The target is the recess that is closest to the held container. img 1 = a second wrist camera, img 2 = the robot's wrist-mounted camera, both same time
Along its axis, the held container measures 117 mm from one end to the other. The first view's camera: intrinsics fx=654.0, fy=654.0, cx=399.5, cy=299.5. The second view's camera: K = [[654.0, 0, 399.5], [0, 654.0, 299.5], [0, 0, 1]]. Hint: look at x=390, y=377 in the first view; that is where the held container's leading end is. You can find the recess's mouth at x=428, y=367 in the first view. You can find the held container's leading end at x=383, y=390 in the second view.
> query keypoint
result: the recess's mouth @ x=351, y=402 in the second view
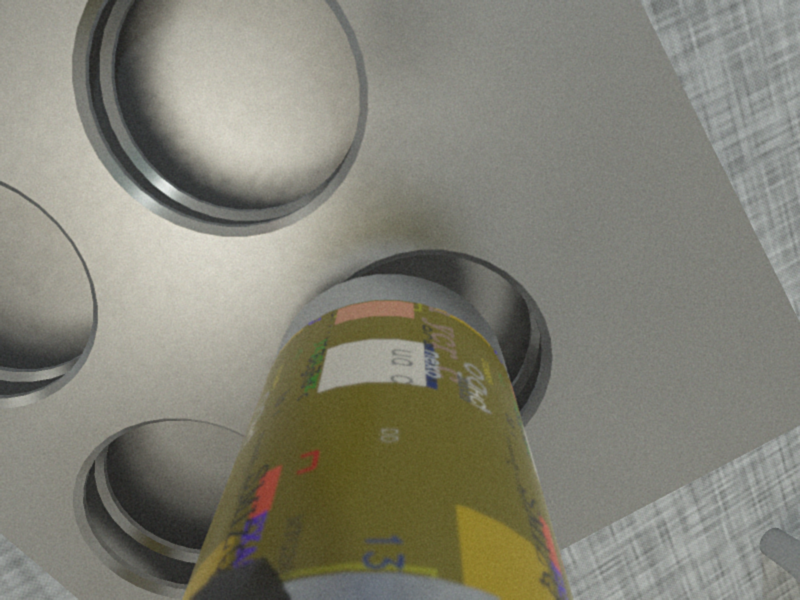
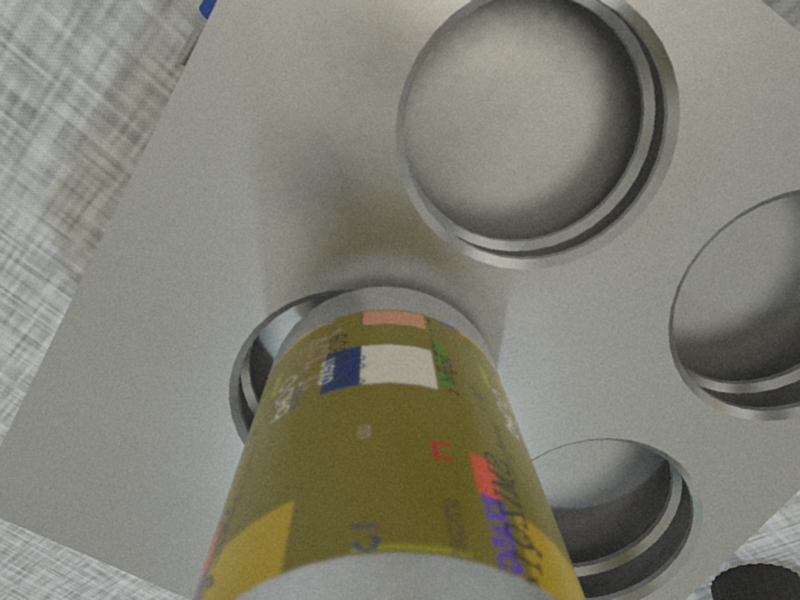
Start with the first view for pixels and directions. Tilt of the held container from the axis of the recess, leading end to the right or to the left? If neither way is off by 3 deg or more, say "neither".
neither
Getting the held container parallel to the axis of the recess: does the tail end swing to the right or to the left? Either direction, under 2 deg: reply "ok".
ok
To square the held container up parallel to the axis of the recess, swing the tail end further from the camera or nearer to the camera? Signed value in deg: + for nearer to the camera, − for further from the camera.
+1
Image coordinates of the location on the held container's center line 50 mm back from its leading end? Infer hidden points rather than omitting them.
x=384, y=510
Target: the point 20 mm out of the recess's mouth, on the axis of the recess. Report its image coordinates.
x=433, y=407
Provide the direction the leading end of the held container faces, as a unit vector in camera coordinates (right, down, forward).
[0.01, -0.40, 0.92]
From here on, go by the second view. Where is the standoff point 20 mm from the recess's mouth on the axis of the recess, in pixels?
x=346, y=446
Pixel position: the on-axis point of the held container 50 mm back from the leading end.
x=386, y=515
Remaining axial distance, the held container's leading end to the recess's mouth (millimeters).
2.5 mm
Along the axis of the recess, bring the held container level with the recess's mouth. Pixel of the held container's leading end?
x=383, y=385
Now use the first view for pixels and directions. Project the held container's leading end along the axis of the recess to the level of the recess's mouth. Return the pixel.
x=390, y=372
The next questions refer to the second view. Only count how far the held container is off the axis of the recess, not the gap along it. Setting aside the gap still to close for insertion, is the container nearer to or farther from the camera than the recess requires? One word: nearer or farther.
nearer
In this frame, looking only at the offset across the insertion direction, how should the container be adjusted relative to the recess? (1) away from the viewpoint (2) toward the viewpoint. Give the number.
1
